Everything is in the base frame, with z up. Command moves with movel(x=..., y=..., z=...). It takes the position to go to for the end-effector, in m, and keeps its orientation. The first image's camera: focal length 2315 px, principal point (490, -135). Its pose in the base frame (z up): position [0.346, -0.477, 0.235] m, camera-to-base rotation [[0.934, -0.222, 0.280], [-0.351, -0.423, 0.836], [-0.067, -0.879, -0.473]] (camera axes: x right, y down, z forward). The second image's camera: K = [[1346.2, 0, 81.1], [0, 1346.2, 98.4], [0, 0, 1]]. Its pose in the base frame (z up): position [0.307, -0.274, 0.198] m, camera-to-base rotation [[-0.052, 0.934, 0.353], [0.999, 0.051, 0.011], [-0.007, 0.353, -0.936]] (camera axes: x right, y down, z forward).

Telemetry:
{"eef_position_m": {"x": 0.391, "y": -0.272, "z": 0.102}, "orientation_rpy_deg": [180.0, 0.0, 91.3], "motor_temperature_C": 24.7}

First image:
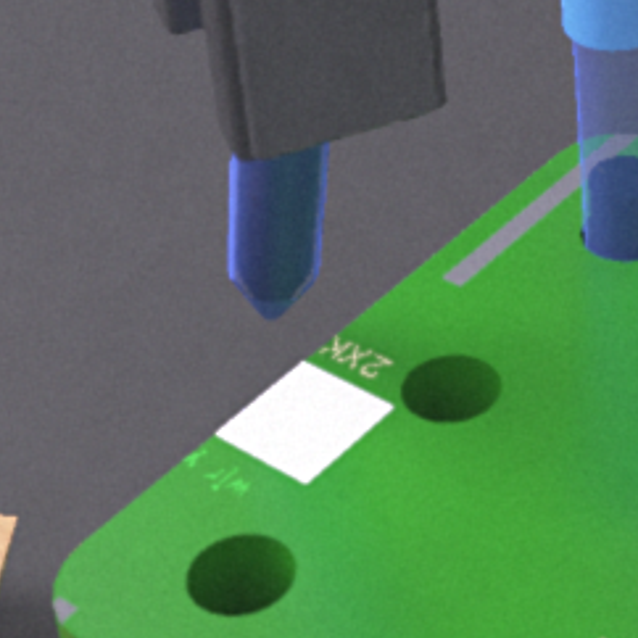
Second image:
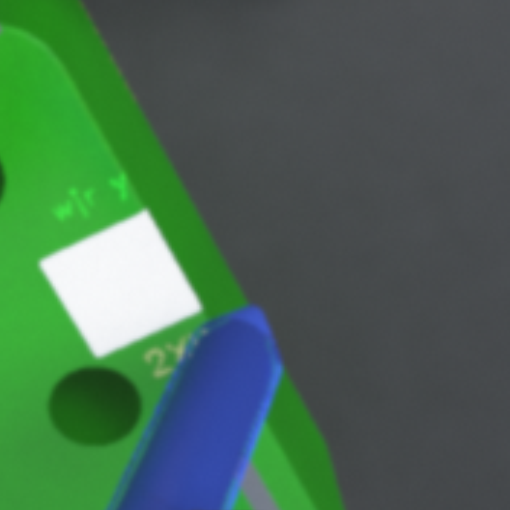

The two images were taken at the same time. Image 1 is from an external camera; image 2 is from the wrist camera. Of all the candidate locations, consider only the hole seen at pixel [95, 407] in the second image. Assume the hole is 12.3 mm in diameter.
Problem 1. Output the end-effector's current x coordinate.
0.391 m
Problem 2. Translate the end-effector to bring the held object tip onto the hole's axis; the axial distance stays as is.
movel(x=0.408, y=-0.291, z=0.102)
